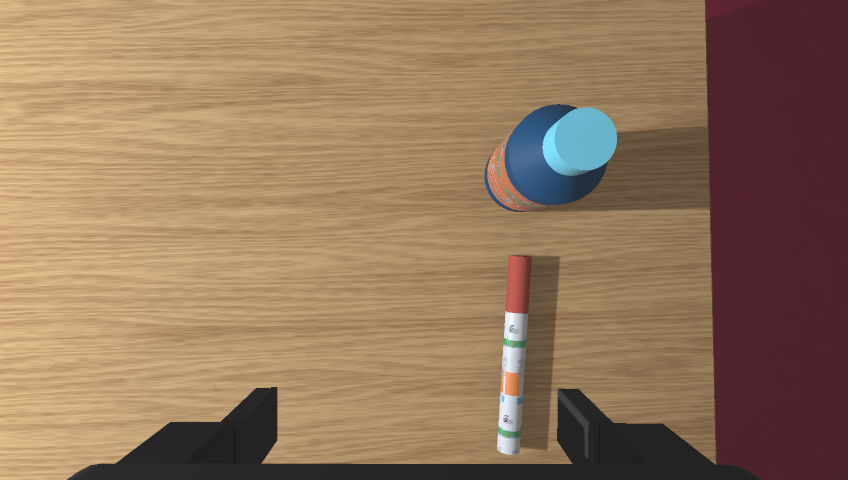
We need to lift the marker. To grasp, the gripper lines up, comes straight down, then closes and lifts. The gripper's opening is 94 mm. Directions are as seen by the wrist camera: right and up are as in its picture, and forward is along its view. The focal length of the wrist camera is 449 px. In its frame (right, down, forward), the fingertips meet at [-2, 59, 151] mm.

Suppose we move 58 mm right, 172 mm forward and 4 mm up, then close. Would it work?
Yes

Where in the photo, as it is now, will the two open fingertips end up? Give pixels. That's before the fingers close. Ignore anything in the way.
[436, 315] and [567, 315]

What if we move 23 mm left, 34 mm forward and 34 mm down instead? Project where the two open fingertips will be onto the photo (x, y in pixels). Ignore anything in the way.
[250, 462] and [477, 463]

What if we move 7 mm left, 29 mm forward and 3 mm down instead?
[284, 393] and [518, 393]

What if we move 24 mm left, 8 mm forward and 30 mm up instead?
[217, 319] and [482, 320]

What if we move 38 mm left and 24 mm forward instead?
[200, 389] and [442, 390]

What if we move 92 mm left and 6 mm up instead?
[3, 395] and [284, 396]

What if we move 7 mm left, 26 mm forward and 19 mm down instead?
[282, 437] and [520, 437]

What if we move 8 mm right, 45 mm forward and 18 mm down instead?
[328, 416] and [544, 417]

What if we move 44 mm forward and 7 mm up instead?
[311, 358] and [527, 359]
